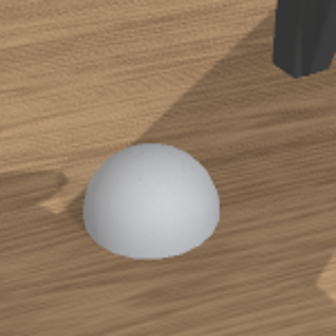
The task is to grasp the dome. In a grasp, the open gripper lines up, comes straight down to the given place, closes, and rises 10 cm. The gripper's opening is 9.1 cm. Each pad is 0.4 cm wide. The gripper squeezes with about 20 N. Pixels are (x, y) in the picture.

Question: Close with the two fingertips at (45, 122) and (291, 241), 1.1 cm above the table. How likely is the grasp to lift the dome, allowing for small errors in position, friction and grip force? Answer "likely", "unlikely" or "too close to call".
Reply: too close to call
